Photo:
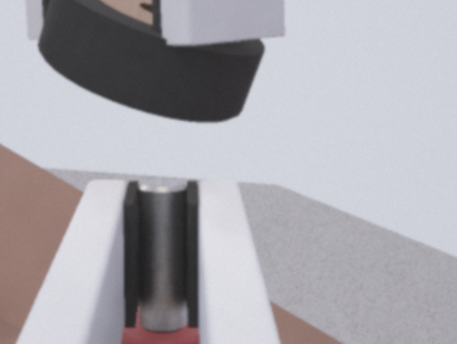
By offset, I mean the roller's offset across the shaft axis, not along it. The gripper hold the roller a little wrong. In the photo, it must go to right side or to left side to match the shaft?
Right side
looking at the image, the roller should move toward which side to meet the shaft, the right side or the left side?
the right side
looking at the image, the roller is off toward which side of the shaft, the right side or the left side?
the left side
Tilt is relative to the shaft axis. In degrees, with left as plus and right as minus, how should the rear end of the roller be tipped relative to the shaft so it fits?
+18.1°
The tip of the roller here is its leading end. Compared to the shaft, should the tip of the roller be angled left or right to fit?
Right.
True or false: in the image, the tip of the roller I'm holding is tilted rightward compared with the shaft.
False
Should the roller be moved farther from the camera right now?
No
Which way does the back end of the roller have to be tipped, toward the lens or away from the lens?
Away from the lens
